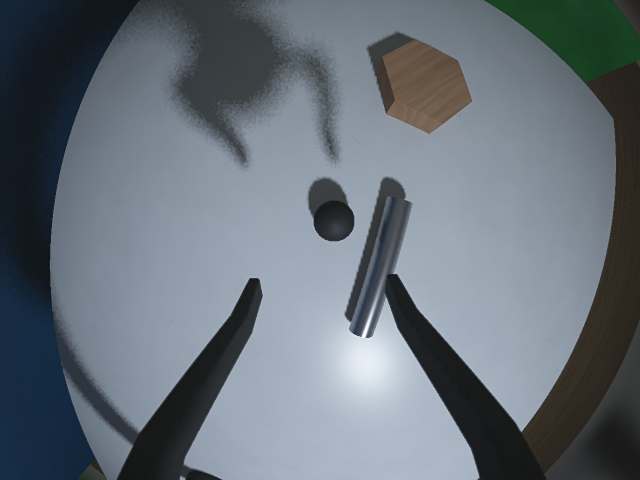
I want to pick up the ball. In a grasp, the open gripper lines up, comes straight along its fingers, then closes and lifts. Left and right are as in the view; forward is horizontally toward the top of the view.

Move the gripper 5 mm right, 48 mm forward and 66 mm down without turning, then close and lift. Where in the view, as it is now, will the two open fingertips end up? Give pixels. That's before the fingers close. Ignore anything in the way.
(287, 198) and (371, 195)

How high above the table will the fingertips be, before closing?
26 mm

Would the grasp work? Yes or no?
No

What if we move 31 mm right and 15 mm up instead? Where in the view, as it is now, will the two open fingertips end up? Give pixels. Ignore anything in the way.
(323, 298) and (453, 289)

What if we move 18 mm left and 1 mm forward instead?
(227, 283) and (349, 282)

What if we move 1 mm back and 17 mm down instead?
(268, 281) and (378, 277)

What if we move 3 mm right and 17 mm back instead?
(269, 319) and (389, 315)

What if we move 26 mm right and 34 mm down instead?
(315, 273) and (411, 268)

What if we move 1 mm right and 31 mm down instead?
(274, 273) and (374, 270)

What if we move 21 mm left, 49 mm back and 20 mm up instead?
(221, 386) and (344, 391)

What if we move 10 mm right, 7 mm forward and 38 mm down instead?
(289, 261) and (385, 257)
